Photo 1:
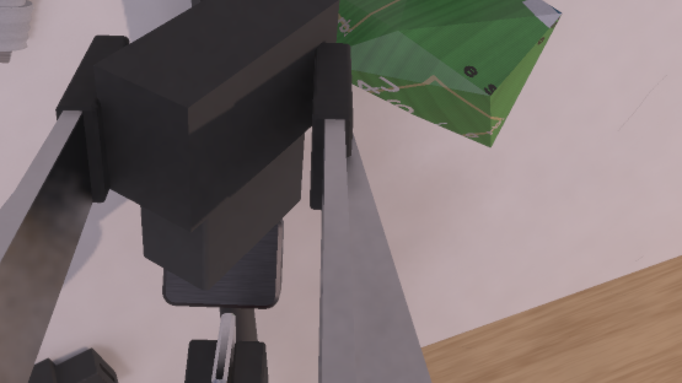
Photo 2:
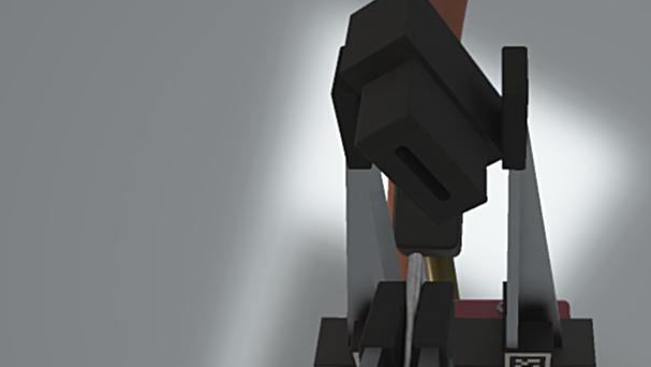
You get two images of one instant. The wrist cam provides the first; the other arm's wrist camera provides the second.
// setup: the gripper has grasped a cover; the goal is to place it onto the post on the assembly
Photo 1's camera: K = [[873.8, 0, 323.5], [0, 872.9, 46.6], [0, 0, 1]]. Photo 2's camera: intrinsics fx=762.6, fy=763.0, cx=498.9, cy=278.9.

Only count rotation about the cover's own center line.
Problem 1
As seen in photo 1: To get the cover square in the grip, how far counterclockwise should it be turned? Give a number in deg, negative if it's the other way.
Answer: 32

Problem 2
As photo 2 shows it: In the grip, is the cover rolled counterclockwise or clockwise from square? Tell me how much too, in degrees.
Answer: Counterclockwise, 32°

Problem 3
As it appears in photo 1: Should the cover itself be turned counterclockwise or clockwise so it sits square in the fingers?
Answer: Counterclockwise

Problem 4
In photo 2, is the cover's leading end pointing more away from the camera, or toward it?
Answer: Toward

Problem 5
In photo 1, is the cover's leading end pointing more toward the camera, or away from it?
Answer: Away
